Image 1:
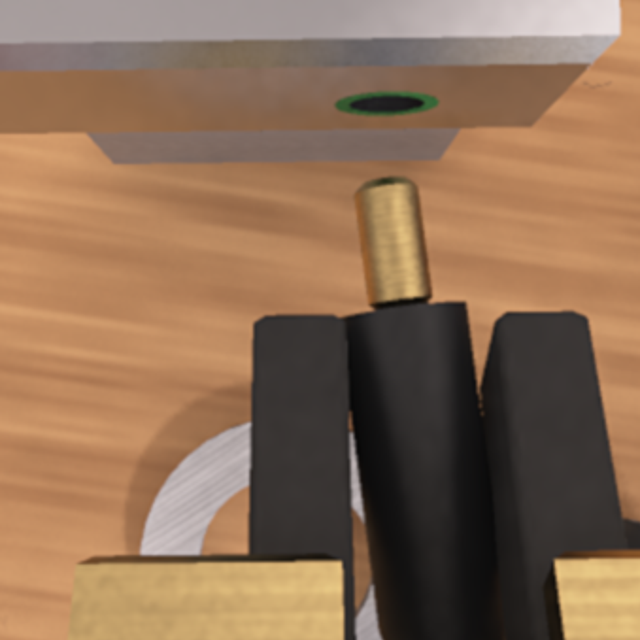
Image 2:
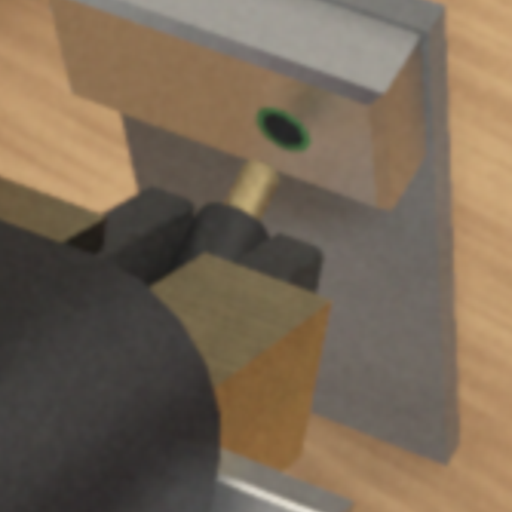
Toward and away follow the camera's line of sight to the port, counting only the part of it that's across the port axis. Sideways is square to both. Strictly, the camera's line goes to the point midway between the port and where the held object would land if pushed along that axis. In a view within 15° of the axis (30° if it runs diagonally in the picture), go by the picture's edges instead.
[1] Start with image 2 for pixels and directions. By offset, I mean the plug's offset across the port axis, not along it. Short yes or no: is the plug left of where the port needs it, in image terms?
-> No
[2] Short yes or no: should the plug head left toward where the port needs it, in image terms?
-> Yes
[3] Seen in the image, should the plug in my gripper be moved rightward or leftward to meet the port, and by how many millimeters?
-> Leftward, 0.8 mm
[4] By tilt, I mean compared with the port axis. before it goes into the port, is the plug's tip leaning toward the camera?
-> no
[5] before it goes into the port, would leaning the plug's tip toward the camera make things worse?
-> no
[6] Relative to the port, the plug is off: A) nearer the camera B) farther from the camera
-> B
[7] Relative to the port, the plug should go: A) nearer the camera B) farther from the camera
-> A
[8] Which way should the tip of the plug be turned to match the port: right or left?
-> Right
